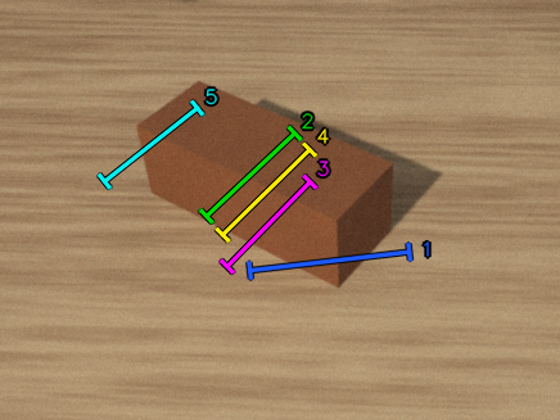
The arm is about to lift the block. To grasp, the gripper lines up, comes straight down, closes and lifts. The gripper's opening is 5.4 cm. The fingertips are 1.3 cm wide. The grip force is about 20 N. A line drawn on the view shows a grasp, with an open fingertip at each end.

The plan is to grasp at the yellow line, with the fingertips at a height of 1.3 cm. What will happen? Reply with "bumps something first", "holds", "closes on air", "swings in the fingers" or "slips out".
holds
